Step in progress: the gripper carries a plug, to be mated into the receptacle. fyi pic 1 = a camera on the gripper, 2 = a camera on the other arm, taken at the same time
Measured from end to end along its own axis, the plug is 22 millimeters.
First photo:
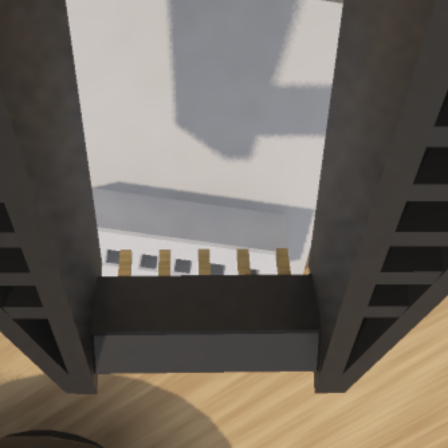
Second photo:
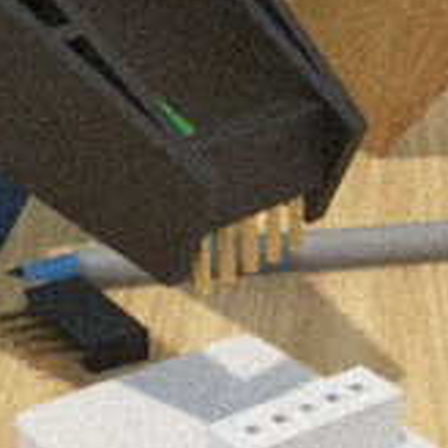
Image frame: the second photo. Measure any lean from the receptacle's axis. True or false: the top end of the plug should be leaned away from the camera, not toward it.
False
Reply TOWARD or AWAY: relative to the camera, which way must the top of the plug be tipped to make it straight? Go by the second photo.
TOWARD
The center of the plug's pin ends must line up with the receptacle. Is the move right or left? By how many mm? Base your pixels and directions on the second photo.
Right, 9 mm
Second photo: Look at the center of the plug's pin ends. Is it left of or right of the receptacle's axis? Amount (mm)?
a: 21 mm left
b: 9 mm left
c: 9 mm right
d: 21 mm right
b
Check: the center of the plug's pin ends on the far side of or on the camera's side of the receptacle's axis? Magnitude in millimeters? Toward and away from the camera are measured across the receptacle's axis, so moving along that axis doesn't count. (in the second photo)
Far side, 12 mm
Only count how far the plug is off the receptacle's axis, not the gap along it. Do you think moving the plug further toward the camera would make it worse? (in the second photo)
No
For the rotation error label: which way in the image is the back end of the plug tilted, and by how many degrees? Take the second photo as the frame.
Left, 3°
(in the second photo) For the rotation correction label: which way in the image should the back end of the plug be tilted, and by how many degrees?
Right, 3°
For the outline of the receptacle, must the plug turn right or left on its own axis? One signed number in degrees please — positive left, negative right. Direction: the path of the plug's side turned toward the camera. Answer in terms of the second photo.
10
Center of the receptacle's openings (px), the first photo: [183, 267]
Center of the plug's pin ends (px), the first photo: [203, 253]
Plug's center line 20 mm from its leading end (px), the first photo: [206, 345]
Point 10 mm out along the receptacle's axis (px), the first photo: [182, 310]
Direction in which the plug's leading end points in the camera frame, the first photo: [-0.02, -0.57, 0.82]
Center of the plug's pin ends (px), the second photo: [251, 270]
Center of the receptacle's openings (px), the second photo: [307, 406]
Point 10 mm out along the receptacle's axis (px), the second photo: [309, 345]
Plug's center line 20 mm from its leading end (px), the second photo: [246, 132]
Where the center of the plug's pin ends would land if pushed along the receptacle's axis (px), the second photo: [249, 367]
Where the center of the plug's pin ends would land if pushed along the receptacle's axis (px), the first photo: [203, 186]
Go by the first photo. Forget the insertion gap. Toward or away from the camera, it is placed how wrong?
Too much toward the camera
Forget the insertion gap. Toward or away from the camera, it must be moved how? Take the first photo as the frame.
Away from the camera
